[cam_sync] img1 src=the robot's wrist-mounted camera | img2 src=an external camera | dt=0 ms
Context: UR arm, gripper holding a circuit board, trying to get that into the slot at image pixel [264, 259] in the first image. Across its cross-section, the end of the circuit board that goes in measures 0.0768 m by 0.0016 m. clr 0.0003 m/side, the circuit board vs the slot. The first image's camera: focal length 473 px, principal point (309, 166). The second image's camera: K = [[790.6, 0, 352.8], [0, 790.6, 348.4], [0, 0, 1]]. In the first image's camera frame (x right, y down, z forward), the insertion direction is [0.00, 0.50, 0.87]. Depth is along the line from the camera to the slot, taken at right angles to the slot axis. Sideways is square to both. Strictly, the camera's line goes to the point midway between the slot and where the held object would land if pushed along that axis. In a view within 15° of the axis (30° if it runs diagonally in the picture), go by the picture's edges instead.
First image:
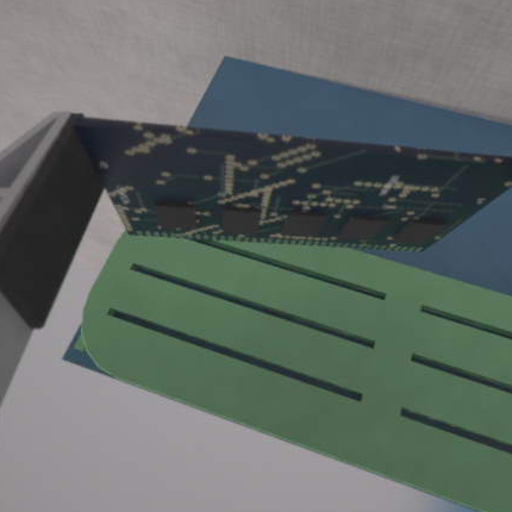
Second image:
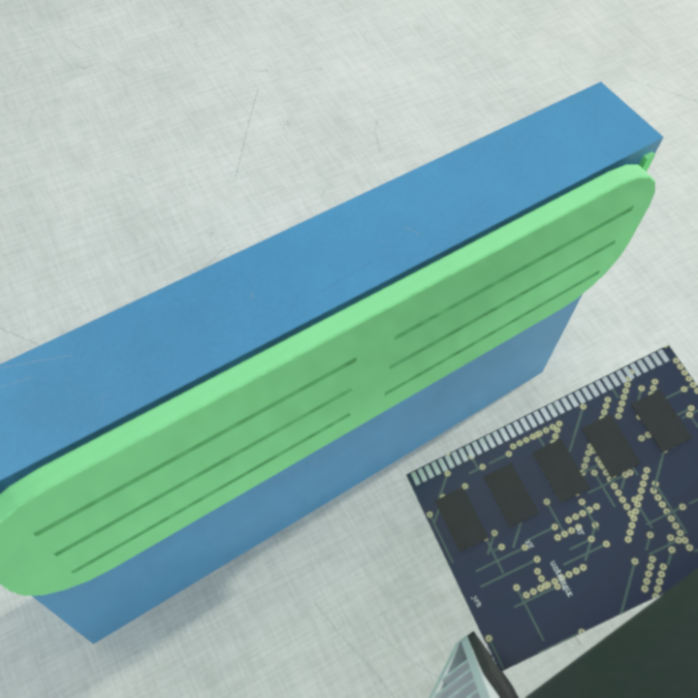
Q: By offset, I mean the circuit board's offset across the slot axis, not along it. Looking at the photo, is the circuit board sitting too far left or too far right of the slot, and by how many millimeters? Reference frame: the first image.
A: Too far right, 6.1 mm
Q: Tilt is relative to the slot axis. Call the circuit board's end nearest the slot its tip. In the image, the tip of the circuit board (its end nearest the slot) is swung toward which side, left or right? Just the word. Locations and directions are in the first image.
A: left
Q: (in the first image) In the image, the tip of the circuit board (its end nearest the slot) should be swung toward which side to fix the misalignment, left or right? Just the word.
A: right
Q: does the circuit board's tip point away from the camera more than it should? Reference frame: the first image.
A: yes
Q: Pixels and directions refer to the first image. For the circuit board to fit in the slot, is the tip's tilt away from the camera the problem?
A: Yes
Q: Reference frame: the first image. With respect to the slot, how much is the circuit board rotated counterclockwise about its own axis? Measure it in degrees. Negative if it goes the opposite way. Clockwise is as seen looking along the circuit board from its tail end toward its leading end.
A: 17.5
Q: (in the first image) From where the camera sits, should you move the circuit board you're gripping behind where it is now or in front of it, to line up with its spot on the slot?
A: Behind
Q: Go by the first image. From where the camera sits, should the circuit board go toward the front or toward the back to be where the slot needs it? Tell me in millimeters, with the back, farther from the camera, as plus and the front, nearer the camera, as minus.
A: +5.2 mm
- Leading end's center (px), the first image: (282, 241)
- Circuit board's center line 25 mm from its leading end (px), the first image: (297, 206)
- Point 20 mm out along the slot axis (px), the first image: (258, 236)
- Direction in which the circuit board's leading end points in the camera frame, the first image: [-0.17, 0.44, 0.88]
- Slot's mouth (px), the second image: (497, 329)
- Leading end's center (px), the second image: (536, 410)
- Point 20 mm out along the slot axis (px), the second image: (543, 382)
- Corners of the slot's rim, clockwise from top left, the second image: (388, 390), (597, 271), (595, 275), (387, 394)
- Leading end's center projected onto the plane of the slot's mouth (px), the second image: (476, 339)
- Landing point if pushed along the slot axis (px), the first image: (287, 271)
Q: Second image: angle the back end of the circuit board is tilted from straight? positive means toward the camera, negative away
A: +5.1°
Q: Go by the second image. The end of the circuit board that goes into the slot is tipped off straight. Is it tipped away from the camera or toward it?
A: away
